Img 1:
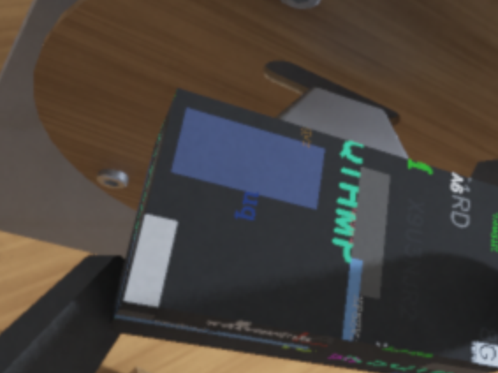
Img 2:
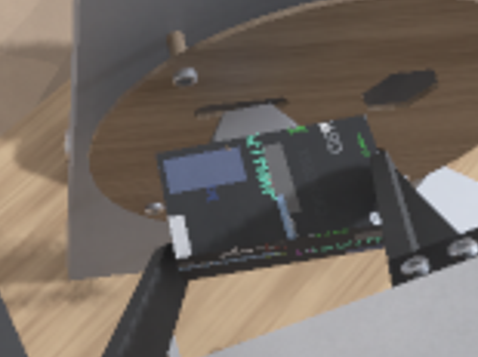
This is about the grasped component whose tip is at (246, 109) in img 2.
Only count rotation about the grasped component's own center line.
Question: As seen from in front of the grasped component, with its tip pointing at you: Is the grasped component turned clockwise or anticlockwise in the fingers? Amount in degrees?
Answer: 23° anticlockwise

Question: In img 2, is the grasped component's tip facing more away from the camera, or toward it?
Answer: away

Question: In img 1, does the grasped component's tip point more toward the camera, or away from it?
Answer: away
